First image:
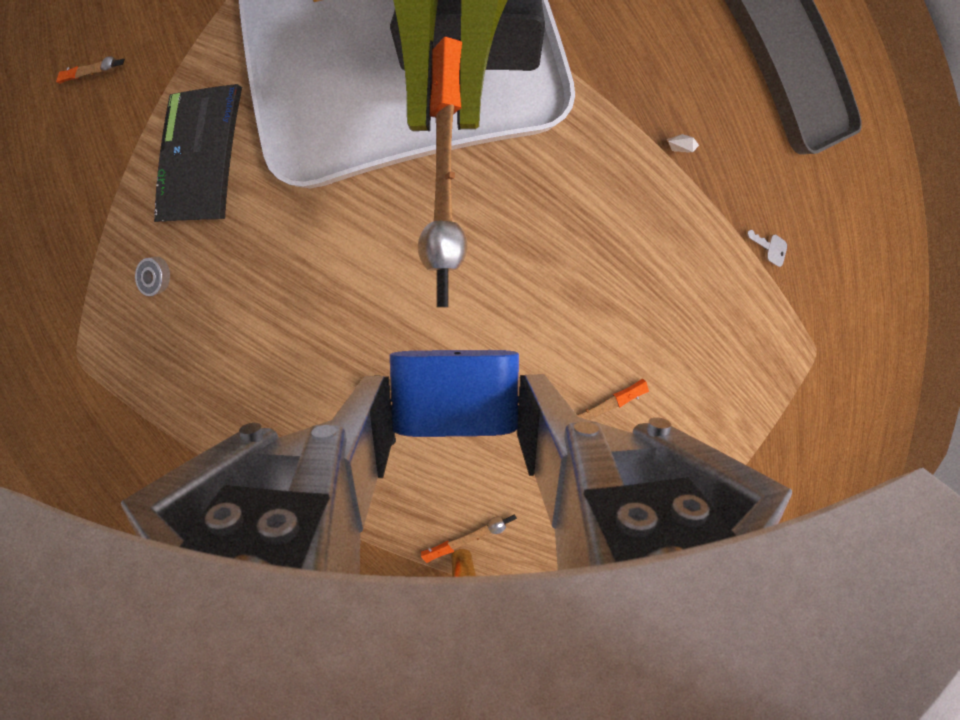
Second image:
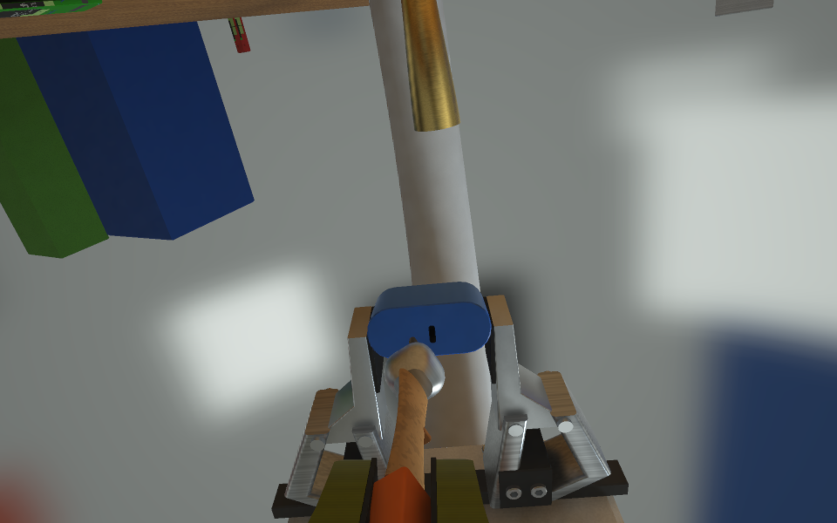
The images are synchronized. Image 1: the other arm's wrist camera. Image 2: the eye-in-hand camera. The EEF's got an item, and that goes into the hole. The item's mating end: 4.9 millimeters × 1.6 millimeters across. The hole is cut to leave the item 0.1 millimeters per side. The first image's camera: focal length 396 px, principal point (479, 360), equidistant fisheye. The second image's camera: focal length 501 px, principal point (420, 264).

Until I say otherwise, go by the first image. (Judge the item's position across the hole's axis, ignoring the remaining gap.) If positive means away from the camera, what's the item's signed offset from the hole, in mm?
+2.2 mm
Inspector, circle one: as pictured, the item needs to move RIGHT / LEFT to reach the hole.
Right
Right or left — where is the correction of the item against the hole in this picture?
Right
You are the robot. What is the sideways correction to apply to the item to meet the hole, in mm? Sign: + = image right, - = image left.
+3.8 mm
